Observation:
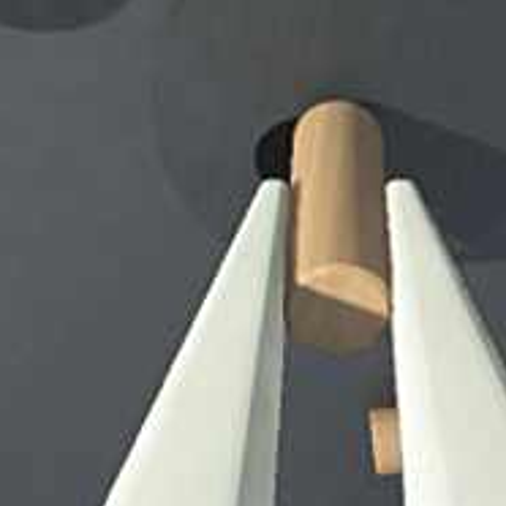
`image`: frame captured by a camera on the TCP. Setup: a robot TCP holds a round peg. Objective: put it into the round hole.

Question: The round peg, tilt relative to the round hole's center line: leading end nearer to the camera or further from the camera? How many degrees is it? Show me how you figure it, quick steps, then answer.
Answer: If it were straight, the round peg would be seen about 28° from end-on
It's seen about 29° from end-on
Its rear end leans 29 - 28 = 1° further from the camera, so its leading end points nearer to the camera
=> nearer, 1°
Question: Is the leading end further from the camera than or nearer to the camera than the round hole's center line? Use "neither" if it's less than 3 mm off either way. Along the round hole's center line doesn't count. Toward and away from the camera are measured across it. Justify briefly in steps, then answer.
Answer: Leading end at (338,138), round hole at (299,158)
Gap along the axis ≈ 2.8 mm
Pushed straight in, it lands at (337,129)
Its miss has a component of 26.0 px nearer to the camera
Scale that way ≈ 5.72 px/mm
Offset = 26.0 / 5.72 = 4.5 mm
=> nearer
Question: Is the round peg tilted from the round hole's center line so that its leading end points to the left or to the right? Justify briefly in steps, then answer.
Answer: Leading end at (338,138)
30 mm back along its center line: (338,252)
If it were straight, that would be at (349,250)
The difference has a component of 11.6 px to the left
At about 7.86 px/mm, that's 11.6 / 7.86 = 1.5 mm
Its rear end leans asin(1.5 / 30) = 3° that way, so its leading end points to the right
=> right
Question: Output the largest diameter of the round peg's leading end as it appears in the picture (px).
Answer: 78 px
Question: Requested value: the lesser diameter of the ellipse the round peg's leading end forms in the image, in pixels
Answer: 68 px
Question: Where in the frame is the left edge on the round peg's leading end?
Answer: (299,140)
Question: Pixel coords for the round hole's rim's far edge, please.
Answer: (302,197)
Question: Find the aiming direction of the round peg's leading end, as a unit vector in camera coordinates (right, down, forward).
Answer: [0.00, -0.54, 0.84]
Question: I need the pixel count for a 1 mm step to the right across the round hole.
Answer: 6.5
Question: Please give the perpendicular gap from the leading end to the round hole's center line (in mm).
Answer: 7.6 mm
